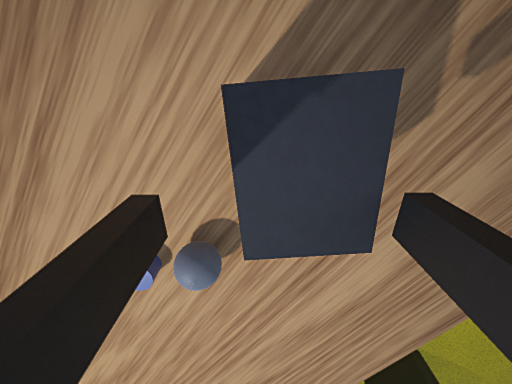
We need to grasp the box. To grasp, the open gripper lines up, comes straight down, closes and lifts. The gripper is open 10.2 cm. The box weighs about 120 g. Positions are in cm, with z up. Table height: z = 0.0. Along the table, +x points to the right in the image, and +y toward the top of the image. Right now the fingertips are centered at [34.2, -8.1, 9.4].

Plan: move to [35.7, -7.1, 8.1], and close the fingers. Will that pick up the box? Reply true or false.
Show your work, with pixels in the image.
Open fingertips: [202, 182] and [415, 180]
Their height above the table: 8.1 cm
Way in: clear.
The fingers overlap it by 0.7 cm from their tips.
Width at the pads: 6.7 cm
Once gripped, the pads press on it head-on.
Weight: about 120 g
Center of mass: [293, 156], 0.2 cm horizontally from the middle of where it's gripped
The pads can hold that.
Answer: true

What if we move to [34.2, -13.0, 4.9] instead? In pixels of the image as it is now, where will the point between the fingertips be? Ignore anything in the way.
[270, 241]

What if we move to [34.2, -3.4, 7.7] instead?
[280, 98]

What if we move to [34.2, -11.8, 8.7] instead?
[275, 267]

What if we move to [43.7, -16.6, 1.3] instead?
[368, 248]

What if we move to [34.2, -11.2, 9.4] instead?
[277, 267]

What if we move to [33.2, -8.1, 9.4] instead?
[257, 213]

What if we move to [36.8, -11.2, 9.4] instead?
[328, 267]

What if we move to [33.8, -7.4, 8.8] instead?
[270, 194]
